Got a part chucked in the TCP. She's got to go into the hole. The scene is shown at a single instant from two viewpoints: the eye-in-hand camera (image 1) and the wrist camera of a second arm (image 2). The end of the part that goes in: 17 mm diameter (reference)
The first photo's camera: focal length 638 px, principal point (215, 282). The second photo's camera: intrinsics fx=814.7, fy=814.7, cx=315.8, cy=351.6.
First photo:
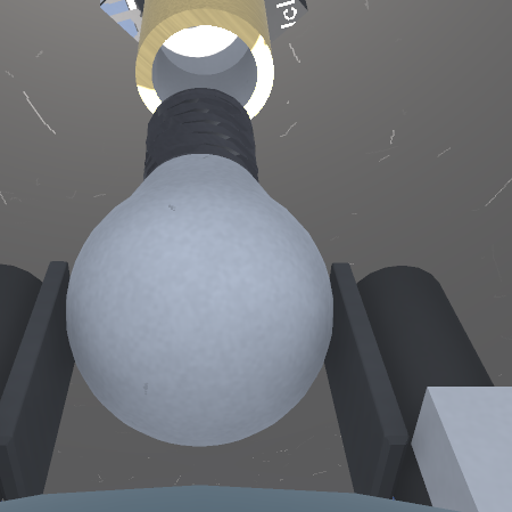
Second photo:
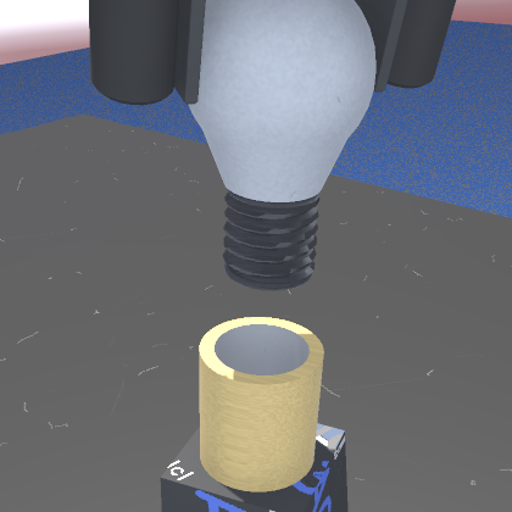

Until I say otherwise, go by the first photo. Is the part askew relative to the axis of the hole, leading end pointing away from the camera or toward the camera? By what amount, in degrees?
0°
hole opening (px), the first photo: (204, 77)
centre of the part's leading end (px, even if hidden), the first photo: (200, 132)
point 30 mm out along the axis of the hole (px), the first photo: (205, 186)
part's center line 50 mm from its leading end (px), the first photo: (199, 411)
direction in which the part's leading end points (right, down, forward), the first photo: [-0.01, -0.74, 0.67]
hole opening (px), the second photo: (262, 348)
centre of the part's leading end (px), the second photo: (268, 270)
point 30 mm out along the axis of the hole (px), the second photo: (268, 204)
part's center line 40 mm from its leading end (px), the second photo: (279, 44)
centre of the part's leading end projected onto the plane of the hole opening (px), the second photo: (265, 348)
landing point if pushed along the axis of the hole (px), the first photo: (201, 76)
